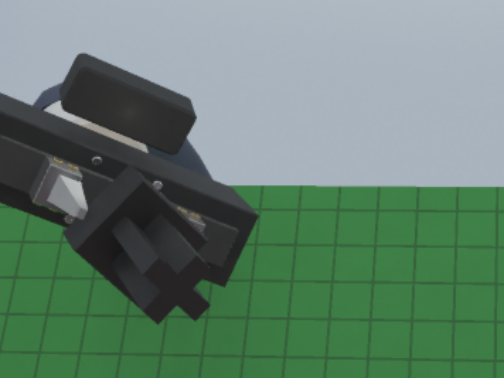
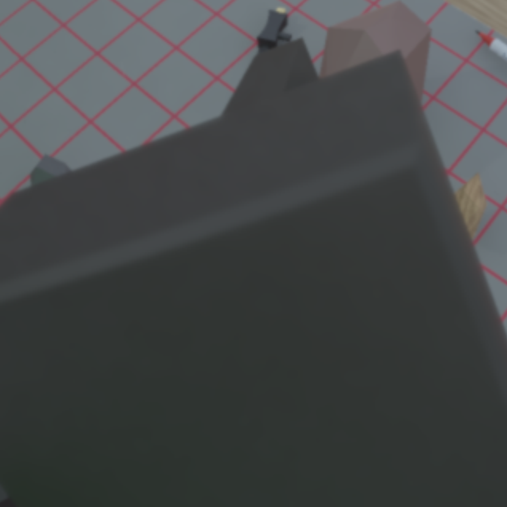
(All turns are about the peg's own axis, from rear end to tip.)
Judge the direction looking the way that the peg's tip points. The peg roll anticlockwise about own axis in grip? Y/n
Yes

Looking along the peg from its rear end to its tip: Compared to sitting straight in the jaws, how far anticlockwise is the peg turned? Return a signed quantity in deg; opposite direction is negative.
21
